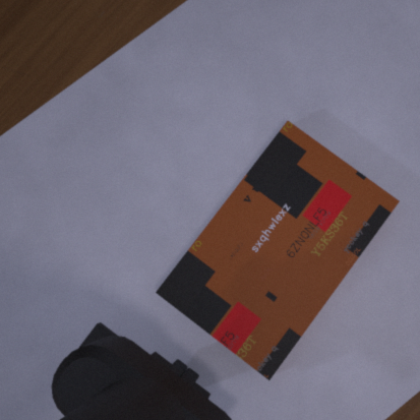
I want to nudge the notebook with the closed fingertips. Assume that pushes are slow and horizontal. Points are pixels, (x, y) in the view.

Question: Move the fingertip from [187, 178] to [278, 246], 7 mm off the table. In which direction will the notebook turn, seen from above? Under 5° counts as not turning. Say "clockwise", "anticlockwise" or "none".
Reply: none
